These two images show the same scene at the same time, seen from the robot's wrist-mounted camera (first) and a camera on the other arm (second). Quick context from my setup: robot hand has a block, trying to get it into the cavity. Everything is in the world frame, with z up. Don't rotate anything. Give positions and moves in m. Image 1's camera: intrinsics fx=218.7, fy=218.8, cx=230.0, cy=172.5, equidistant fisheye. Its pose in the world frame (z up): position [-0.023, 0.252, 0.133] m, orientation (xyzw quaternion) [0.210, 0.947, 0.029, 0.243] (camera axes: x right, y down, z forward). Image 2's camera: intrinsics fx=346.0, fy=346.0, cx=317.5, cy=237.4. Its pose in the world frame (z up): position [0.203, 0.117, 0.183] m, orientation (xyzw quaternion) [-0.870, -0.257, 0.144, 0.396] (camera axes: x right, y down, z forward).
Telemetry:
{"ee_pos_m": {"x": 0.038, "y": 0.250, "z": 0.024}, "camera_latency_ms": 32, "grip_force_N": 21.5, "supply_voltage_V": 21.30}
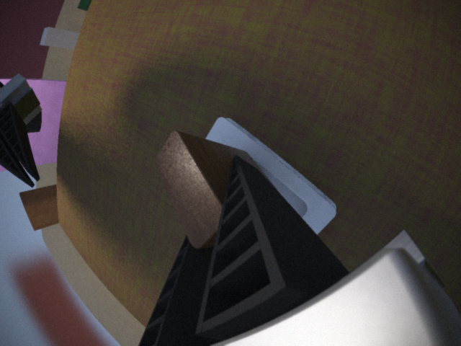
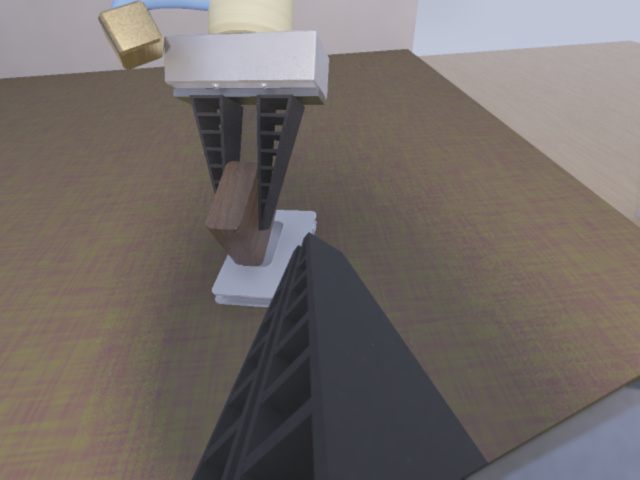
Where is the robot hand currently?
{"x": 0.038, "y": 0.250, "z": 0.024}
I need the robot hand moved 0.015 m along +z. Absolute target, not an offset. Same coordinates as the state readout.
{"x": 0.038, "y": 0.250, "z": 0.039}
